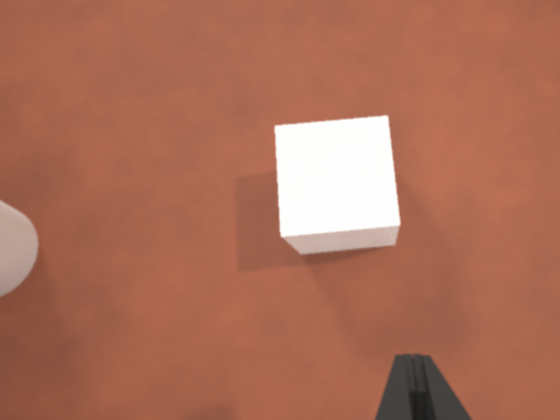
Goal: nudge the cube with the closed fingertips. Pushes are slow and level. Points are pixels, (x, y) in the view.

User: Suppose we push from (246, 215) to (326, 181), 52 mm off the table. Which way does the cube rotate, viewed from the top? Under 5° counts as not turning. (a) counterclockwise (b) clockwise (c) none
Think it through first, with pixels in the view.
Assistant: In the view, it goes mostly right.
The center of mass is at (340, 190). Projected to the push's height, it's at (337, 179).
The push's line passes through the center of mass.
Pushing right, through the center of mass, slides it with almost no turn.
Answer: c
